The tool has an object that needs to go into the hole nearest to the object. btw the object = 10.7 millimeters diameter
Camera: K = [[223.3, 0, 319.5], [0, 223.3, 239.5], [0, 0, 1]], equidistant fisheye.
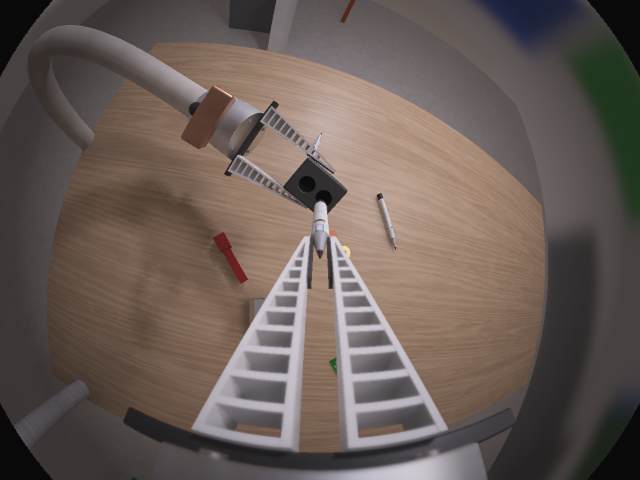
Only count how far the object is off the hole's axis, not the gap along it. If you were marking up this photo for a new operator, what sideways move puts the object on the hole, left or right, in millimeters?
Right, 3.4 mm
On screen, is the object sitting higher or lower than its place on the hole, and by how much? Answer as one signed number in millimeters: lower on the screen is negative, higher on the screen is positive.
-3.9 mm
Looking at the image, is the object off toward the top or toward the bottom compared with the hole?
It's off toward the bottom of the image.
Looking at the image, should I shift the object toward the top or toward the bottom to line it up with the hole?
Shift it toward the top of the image.
